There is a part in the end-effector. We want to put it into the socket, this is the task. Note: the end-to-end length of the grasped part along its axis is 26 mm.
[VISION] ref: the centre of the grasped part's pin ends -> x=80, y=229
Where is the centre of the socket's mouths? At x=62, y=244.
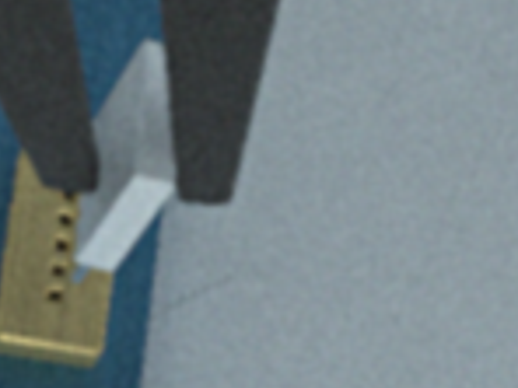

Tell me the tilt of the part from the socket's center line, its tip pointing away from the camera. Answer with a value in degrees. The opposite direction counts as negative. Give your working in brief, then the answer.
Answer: If it were straight, the part would be seen about 23° from end-on
It's seen about 37° from end-on
Its top leans 37 - 23 = 14° away from the camera, so its tip points towards the camera
=> -14
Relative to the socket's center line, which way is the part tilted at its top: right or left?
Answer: Right
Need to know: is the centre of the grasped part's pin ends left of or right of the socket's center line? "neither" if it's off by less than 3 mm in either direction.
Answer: neither
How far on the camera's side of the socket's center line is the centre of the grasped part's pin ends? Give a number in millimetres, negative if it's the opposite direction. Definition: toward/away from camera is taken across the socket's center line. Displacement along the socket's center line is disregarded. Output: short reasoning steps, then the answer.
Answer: Tip at x=80, y=229, socket at x=62, y=244
Gap along the axis ≈ 10.5 mm
Pushed straight in, it lands at x=69, y=259
Its miss has a component of 12.4 px towards the camera
Scale that way ≈ 7.24 px/mm
Offset = 12.4 / 7.24 = 1.7 mm
=> 1.7
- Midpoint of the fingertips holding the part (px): x=138, y=182
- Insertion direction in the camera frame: [-0.21, 0.24, 0.95]
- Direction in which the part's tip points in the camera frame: [-0.41, 0.38, 0.83]
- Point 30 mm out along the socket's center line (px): x=94, y=146
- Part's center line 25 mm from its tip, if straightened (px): x=110, y=143
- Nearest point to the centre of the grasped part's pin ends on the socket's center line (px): x=72, y=213
